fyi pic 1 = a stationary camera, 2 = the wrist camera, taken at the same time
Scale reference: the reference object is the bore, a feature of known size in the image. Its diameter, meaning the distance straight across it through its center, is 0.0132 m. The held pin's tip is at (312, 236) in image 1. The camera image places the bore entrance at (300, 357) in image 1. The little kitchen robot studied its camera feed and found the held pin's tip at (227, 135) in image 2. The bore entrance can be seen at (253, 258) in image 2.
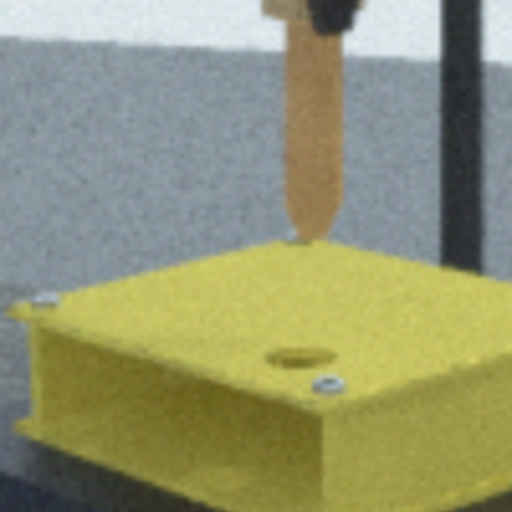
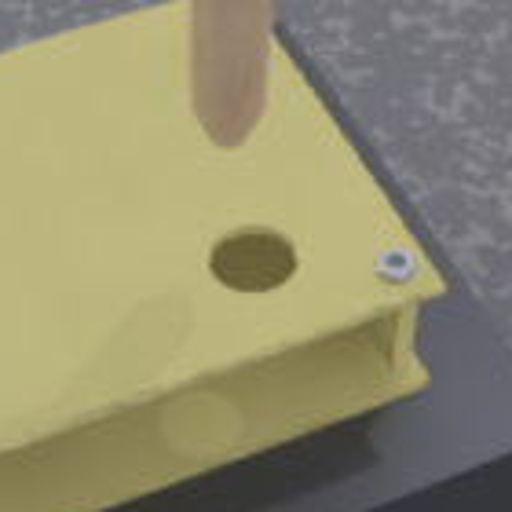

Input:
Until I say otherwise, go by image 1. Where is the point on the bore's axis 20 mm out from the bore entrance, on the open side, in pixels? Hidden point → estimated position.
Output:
(298, 249)
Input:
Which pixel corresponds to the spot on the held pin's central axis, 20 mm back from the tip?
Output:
(312, 126)
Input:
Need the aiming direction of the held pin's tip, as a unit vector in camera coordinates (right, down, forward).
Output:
[0.06, 0.94, 0.33]
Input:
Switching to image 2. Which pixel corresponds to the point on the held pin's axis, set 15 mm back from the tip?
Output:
(229, 50)
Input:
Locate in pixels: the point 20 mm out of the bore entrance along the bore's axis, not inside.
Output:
(250, 161)
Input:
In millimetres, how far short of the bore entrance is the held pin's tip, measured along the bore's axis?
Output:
21.4 mm
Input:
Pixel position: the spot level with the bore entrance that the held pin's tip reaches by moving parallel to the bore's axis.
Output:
(232, 239)
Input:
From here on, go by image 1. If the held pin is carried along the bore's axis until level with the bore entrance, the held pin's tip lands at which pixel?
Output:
(314, 350)
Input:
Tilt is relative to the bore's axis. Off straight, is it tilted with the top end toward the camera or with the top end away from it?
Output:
Top toward
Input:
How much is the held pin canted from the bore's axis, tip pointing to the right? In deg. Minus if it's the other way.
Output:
-1
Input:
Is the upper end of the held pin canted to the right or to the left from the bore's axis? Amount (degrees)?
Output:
1° right
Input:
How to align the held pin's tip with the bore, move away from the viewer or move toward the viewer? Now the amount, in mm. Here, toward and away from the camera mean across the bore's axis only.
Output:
4.1 mm toward
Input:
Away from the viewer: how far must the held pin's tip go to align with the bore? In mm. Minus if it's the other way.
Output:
-4.1
